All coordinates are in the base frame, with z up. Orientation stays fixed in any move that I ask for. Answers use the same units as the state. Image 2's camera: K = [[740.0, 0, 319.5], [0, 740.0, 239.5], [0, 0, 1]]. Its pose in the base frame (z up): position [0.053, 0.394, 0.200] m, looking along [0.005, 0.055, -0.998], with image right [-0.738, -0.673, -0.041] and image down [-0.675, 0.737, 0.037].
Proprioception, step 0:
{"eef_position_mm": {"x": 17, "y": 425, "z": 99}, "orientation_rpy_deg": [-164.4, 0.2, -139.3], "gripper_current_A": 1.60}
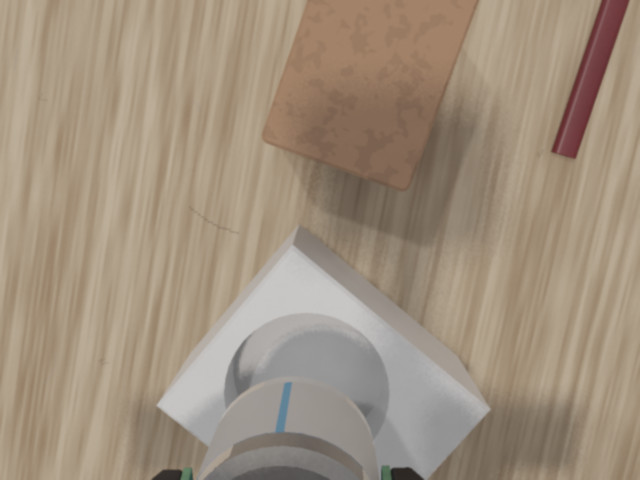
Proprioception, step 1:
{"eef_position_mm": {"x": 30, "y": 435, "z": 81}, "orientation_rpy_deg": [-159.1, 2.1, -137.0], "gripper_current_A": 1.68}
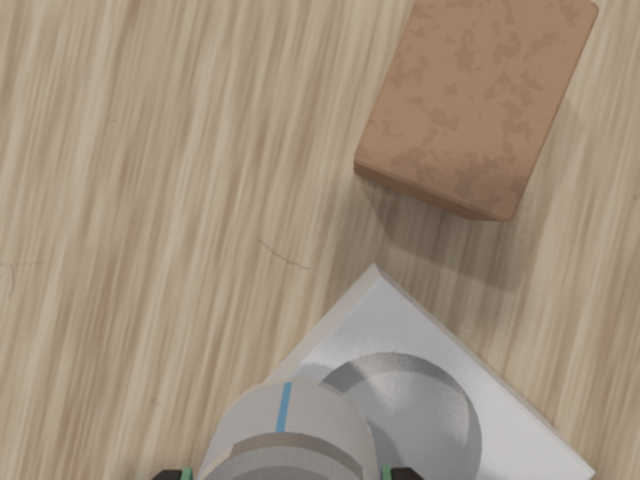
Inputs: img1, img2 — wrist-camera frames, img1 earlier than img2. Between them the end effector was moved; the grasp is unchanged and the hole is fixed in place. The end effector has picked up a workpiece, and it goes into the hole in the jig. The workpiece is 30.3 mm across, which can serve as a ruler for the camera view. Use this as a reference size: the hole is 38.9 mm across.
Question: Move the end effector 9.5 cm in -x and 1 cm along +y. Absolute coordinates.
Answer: {"x": -65, "y": 445, "z": 81}
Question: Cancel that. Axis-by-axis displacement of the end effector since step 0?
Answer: {"x": 13, "y": 10, "z": -18}
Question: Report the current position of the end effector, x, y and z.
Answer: {"x": 30, "y": 435, "z": 81}
